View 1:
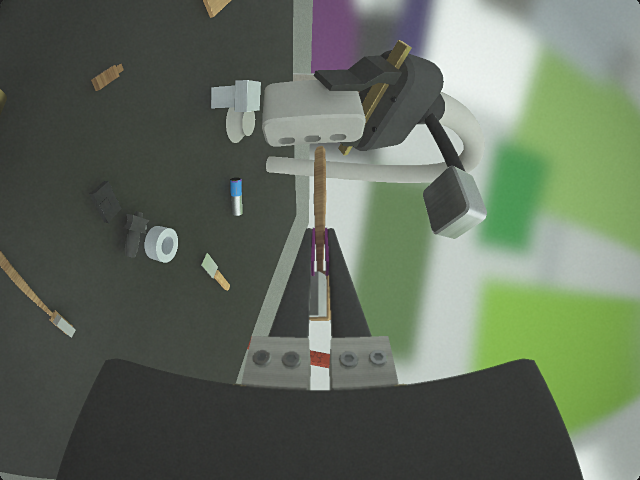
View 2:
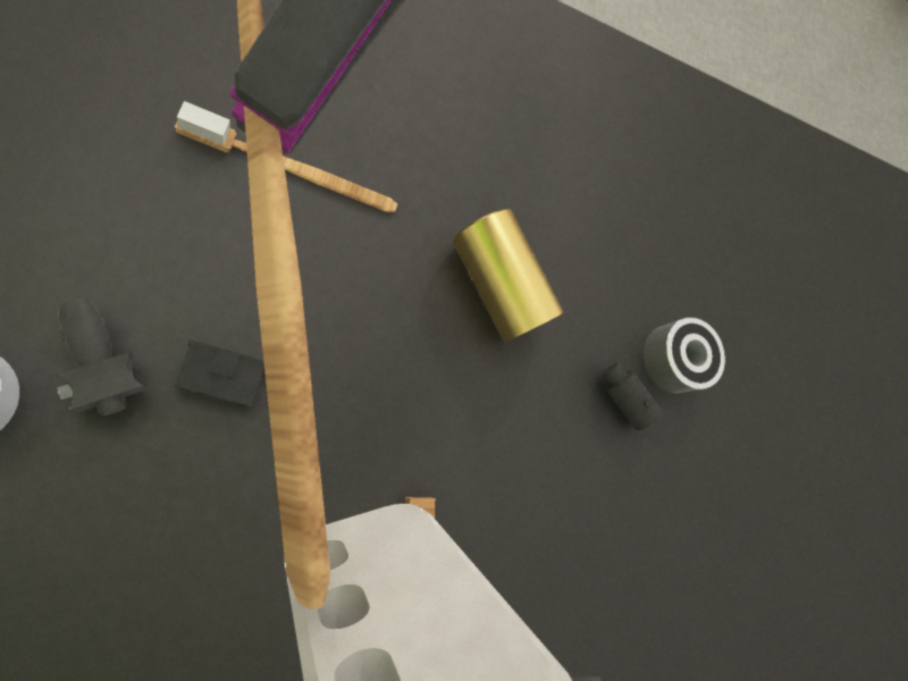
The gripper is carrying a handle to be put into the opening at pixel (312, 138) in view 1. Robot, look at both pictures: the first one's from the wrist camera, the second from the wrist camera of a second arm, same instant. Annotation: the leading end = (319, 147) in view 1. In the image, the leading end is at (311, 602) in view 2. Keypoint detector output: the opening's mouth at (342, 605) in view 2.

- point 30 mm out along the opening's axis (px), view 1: (315, 175)
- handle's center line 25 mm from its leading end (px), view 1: (319, 175)
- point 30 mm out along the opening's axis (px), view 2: (302, 410)
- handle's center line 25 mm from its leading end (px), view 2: (292, 421)
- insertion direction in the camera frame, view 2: [0.16, 0.98, 0.14]
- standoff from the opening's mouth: 4.7 mm
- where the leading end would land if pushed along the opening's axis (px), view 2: (317, 633)
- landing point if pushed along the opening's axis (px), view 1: (319, 142)
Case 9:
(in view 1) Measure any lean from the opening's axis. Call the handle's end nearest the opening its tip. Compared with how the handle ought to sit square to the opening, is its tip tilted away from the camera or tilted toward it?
Away from the camera
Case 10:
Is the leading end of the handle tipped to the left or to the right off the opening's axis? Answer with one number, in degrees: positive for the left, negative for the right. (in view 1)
-4
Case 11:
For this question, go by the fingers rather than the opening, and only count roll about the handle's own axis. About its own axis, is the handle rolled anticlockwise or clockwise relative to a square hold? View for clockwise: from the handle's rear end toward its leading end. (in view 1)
anticlockwise
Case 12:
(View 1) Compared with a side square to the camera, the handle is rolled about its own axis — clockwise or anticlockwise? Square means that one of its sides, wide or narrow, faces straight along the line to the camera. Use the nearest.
anticlockwise
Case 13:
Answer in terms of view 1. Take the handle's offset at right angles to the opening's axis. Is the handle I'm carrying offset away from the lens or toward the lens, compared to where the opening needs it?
It's offset away from the lens.
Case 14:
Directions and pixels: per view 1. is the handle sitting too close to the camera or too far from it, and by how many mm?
too far from the camera, 4.5 mm
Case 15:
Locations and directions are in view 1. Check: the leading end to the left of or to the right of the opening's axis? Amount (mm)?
4.5 mm right
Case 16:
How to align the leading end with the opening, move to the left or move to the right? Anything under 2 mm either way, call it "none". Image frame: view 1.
left
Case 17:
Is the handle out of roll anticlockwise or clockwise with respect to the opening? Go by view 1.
anticlockwise
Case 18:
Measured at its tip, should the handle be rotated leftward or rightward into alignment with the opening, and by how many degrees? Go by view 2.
Rightward, 6°
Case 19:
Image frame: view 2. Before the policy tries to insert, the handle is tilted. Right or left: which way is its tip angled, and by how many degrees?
Left, 6 degrees
